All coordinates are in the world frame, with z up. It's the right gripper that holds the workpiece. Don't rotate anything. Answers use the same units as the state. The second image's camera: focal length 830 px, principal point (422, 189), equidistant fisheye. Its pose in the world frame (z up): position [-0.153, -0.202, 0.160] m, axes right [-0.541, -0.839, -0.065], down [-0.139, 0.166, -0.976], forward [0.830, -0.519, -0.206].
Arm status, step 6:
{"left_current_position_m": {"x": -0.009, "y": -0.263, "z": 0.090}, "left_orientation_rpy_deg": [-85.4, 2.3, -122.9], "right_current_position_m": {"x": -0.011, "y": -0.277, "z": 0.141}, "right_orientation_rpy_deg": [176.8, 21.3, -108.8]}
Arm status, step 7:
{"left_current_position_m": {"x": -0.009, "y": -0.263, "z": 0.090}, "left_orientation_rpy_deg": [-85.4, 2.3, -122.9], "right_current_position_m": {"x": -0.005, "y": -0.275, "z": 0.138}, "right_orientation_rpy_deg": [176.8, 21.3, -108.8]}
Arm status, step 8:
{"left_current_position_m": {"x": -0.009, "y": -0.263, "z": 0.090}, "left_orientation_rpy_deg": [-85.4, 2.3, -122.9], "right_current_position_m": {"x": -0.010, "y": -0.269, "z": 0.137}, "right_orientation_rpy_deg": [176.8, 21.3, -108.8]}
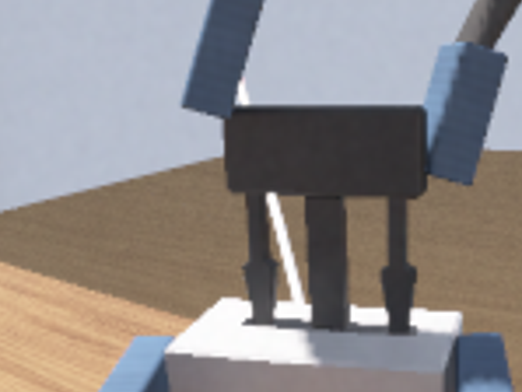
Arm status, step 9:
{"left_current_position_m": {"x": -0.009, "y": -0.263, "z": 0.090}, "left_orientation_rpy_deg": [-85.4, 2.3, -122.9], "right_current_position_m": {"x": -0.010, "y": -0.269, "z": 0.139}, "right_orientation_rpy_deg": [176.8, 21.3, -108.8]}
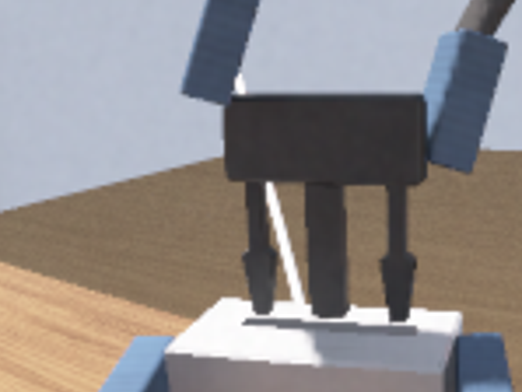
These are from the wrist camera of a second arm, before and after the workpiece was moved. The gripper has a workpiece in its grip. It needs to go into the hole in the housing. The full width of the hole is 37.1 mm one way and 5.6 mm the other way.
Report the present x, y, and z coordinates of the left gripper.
{"x": -0.009, "y": -0.263, "z": 0.090}
